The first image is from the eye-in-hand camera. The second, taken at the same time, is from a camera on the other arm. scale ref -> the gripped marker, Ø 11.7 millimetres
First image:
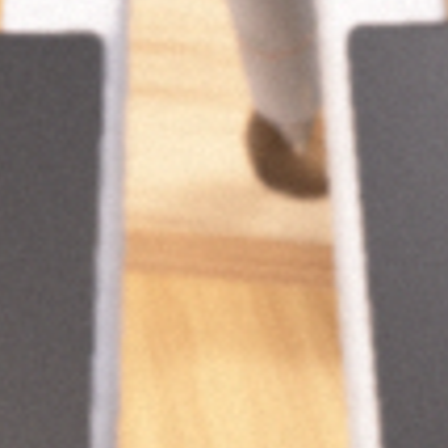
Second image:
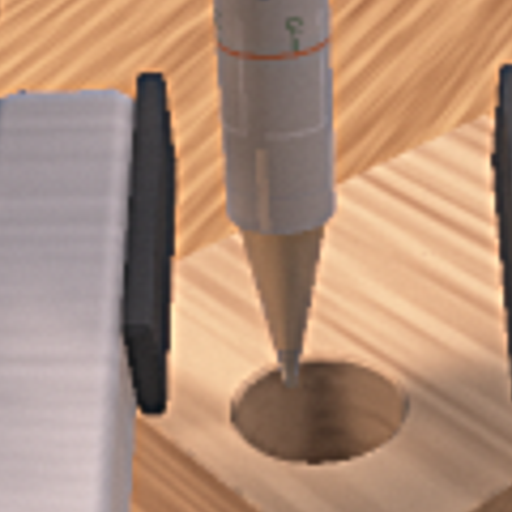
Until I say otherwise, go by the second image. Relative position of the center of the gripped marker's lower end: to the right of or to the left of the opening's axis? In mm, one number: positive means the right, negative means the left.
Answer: -3
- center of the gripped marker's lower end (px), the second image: [290, 384]
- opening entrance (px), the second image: [319, 405]
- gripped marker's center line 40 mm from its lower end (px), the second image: [273, 50]
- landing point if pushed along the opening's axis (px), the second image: [292, 419]
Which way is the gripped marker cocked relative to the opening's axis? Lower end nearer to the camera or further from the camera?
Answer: nearer
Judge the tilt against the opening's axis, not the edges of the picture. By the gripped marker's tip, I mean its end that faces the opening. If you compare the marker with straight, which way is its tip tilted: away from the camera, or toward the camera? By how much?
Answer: Toward the camera, 5 degrees
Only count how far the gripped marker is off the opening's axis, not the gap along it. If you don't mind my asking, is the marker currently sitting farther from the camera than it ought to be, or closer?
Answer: closer
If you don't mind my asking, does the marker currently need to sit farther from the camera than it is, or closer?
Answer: farther
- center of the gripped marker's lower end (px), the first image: [302, 150]
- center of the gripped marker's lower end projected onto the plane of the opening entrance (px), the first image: [302, 161]
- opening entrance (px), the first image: [305, 137]
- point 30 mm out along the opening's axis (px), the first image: [299, 60]
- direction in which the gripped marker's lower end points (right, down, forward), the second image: [0.03, 0.89, 0.45]
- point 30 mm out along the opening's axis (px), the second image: [306, 180]
